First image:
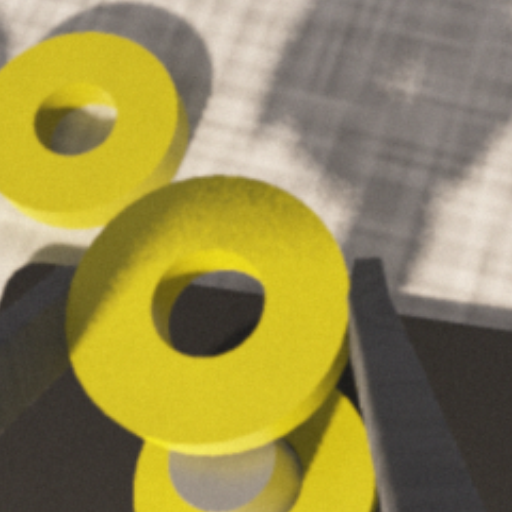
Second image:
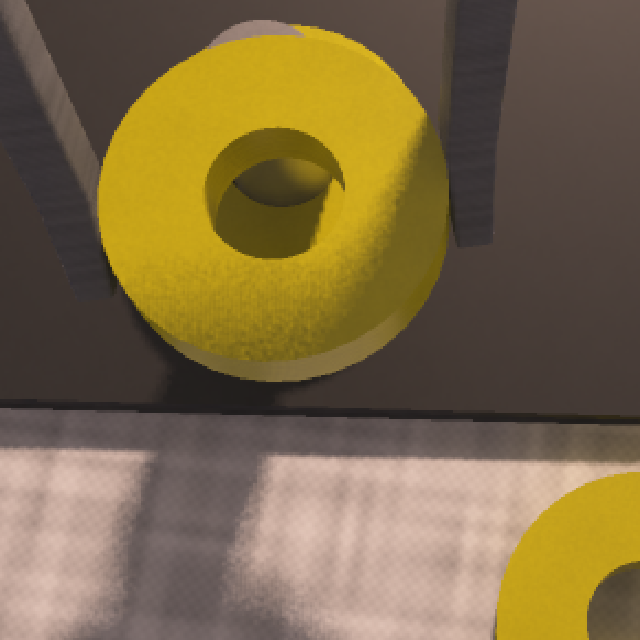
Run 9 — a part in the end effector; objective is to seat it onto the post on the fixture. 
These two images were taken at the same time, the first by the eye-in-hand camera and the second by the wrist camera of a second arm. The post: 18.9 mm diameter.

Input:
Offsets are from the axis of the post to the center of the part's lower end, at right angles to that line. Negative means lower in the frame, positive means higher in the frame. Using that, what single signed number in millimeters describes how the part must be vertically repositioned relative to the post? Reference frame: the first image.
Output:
-24.7 mm
